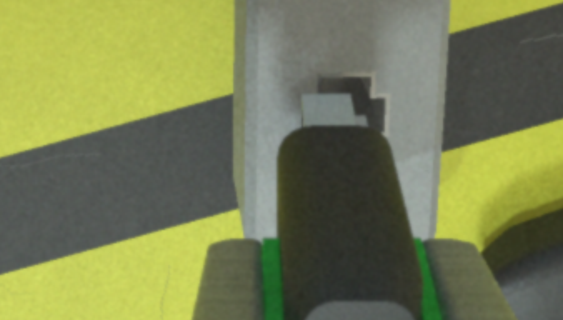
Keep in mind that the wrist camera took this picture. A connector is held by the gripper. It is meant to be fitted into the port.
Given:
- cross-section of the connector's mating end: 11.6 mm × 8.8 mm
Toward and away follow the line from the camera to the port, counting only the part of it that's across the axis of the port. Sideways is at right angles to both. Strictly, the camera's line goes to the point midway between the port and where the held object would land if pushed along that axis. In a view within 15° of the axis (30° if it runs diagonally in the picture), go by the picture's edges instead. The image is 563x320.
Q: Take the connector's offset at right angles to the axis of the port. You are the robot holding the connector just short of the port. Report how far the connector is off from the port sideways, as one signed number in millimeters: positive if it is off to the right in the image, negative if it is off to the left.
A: -3.4 mm
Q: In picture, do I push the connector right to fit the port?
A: Yes
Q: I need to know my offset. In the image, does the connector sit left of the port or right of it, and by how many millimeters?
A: Left of it, 3.4 mm
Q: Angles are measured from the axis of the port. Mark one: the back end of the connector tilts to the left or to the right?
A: left
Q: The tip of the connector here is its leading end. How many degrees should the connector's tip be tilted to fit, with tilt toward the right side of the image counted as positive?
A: -6°
